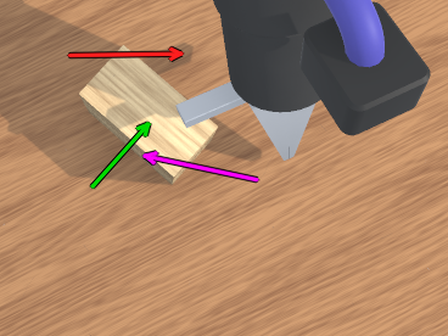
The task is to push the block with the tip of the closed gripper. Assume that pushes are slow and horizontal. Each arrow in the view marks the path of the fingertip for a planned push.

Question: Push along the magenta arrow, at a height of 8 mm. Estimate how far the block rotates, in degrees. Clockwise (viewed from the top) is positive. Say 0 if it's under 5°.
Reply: 25
